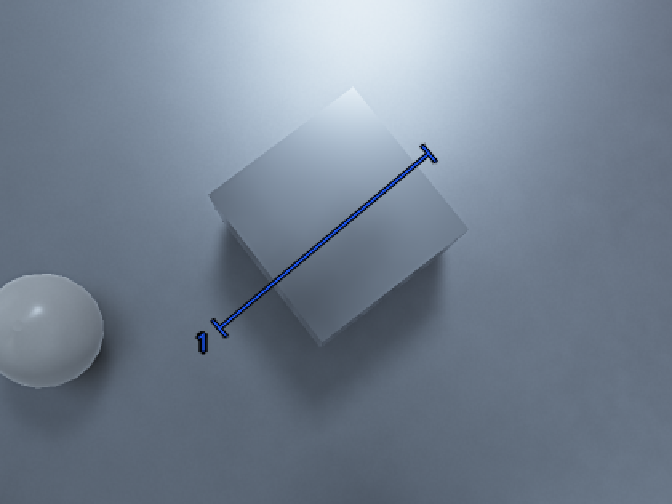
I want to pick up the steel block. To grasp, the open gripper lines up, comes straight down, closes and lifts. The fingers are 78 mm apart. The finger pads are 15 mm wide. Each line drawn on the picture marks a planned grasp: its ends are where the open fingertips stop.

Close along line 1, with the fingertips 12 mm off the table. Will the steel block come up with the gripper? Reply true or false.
true
